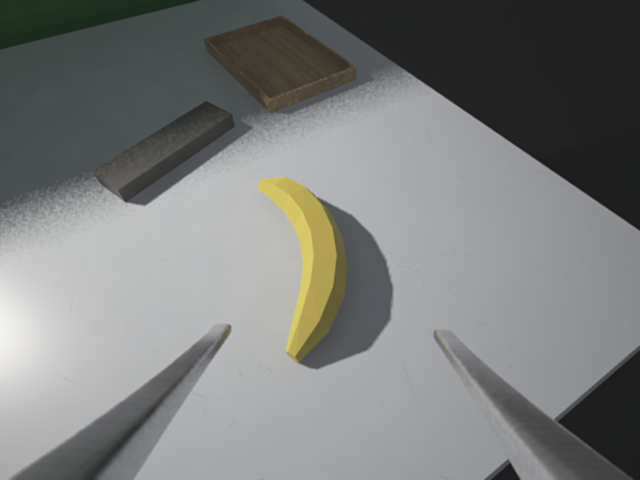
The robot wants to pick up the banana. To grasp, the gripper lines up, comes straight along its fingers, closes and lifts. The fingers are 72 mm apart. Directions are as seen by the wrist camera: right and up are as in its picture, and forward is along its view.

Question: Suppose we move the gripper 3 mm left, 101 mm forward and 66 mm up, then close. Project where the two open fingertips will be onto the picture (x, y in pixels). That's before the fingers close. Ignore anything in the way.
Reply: (265, 186) and (380, 187)

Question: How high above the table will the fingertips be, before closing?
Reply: 53 mm

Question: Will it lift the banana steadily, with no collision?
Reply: No.

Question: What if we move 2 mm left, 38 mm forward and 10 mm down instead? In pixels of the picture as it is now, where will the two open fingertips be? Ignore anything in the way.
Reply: (246, 329) and (403, 334)
